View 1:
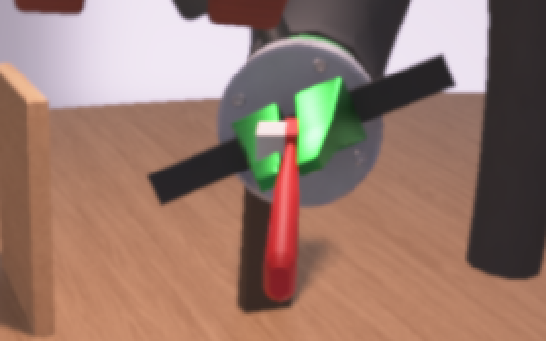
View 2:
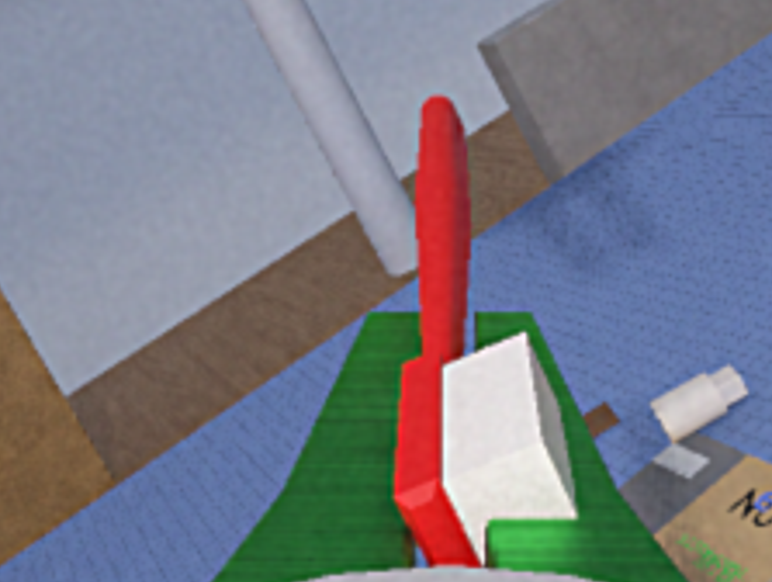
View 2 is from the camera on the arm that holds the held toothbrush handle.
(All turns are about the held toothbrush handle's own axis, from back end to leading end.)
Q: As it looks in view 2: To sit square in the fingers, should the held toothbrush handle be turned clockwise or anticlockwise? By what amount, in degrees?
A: 24° clockwise
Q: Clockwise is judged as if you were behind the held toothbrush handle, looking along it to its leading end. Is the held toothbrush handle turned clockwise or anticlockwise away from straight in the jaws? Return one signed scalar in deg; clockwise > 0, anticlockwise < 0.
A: -24
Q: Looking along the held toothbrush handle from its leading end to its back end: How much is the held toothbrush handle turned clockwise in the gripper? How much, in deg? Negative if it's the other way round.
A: 24
